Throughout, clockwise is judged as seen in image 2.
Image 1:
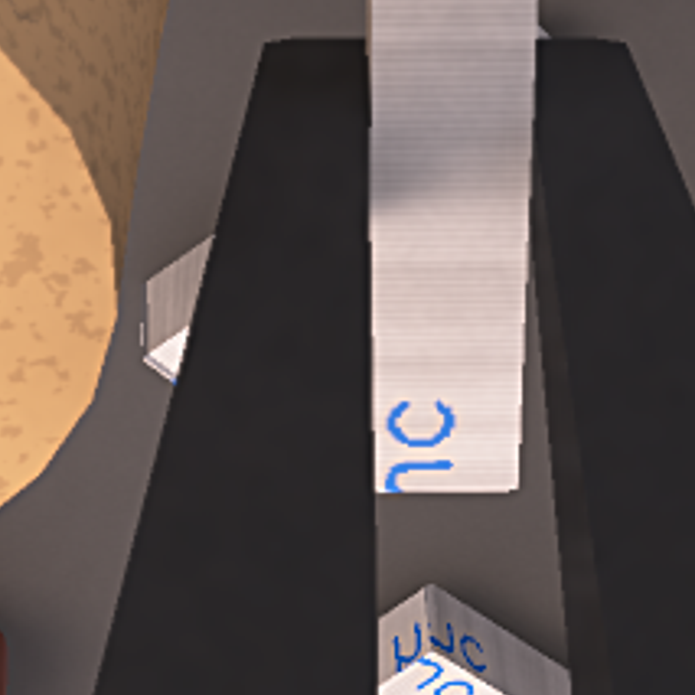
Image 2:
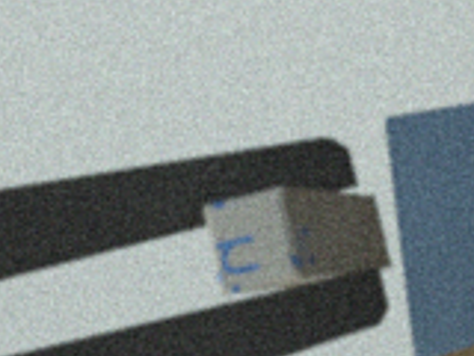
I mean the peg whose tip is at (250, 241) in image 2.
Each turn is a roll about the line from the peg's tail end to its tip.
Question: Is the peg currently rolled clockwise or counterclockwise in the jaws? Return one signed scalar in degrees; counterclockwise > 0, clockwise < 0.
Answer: -1
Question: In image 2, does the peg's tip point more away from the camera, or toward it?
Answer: toward
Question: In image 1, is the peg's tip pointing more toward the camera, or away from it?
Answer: away
